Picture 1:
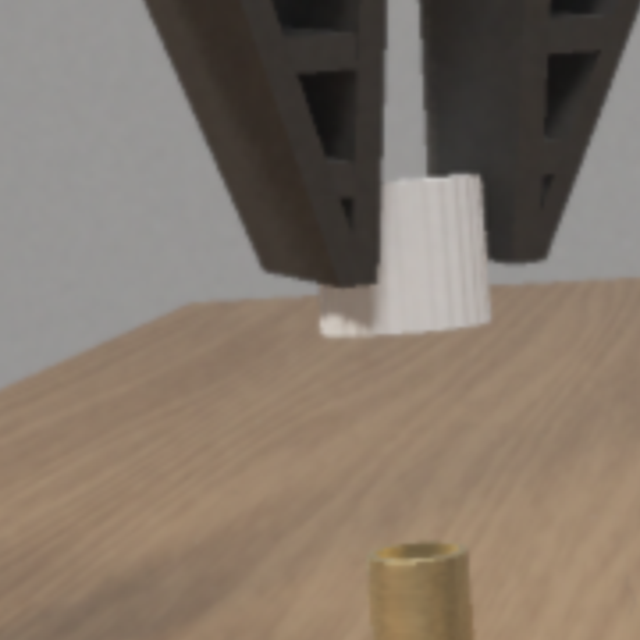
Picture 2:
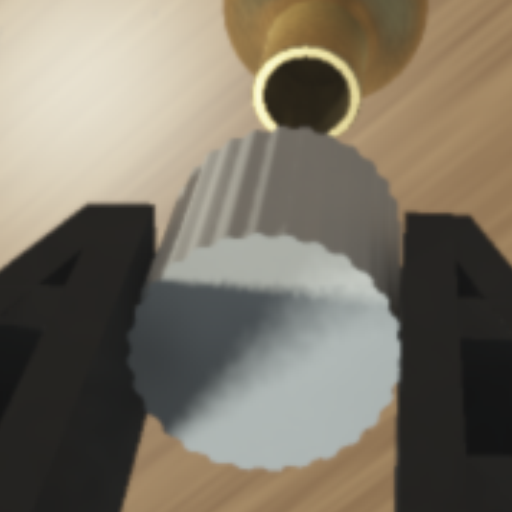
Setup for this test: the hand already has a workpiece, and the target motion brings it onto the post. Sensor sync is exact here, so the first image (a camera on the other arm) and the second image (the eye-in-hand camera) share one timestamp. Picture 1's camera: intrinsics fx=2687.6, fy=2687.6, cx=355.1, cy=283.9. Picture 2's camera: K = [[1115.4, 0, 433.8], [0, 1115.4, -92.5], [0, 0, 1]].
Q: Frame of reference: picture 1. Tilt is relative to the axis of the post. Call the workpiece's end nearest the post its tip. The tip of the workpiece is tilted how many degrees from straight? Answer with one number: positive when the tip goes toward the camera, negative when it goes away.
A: +2.0°
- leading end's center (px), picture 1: (406, 327)
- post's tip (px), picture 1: (416, 550)
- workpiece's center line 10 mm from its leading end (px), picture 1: (398, 227)
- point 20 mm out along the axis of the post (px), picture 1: (402, 352)
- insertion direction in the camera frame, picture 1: [0.07, 0.99, 0.09]
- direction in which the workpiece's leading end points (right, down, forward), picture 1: [0.08, 1.00, 0.05]
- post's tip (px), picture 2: (306, 96)
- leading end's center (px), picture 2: (287, 230)
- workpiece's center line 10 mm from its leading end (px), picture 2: (273, 311)
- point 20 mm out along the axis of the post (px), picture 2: (281, 213)
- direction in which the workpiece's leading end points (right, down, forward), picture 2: [-0.03, -0.25, 0.97]
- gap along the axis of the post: 22.4 mm
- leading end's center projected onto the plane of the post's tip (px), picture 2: (314, 96)
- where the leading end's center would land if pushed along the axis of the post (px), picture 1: (422, 549)
